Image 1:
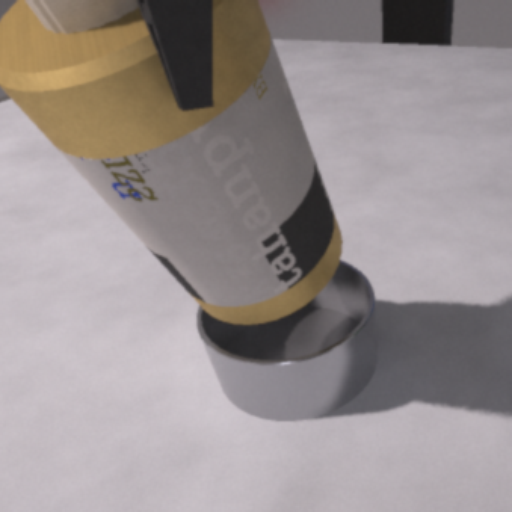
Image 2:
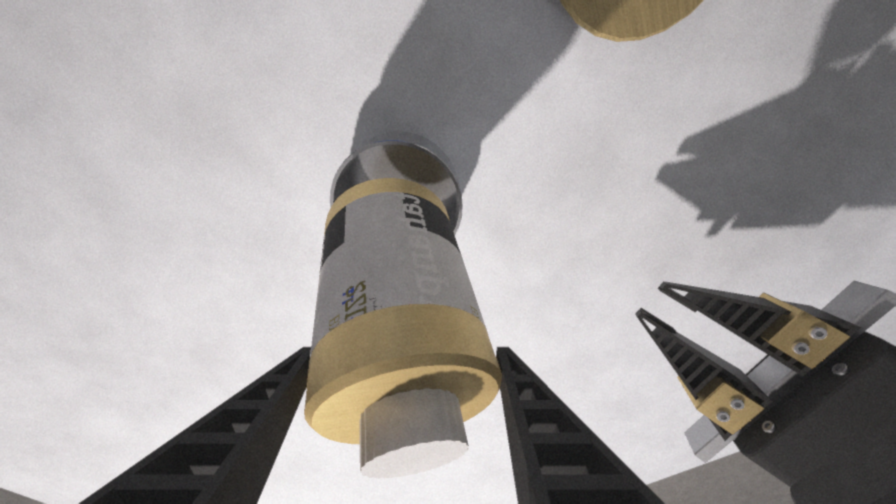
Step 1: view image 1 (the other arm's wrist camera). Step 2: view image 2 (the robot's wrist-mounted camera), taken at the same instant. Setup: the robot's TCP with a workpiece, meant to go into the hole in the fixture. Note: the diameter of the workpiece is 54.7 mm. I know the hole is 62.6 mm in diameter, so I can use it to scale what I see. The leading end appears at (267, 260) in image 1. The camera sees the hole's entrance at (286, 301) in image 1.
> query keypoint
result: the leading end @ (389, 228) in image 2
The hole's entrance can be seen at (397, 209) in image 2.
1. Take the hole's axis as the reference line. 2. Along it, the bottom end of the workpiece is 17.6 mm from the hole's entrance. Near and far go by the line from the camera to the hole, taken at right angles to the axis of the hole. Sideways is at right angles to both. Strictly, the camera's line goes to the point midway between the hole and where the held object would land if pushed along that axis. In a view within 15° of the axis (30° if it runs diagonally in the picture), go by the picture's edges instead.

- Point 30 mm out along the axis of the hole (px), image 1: (270, 227)
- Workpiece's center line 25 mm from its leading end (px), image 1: (235, 206)
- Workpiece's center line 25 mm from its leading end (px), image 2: (394, 268)
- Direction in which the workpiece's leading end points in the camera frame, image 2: [-0.20, -0.68, 0.70]
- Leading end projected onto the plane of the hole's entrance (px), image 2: (393, 214)
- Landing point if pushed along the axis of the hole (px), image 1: (277, 301)

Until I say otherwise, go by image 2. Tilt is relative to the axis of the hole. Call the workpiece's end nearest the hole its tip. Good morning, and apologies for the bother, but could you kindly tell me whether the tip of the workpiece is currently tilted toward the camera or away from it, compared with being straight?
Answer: Toward

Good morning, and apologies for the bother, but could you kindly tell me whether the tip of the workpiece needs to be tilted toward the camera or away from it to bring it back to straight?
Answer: Away

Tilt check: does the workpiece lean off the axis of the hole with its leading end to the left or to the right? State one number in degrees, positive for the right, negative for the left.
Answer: -15

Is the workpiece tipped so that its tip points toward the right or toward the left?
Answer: Its tip points toward the left.

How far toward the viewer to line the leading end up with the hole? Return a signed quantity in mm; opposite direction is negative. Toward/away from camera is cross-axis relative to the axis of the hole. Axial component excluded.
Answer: 3.3

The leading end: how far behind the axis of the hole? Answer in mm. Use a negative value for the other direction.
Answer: 3.3
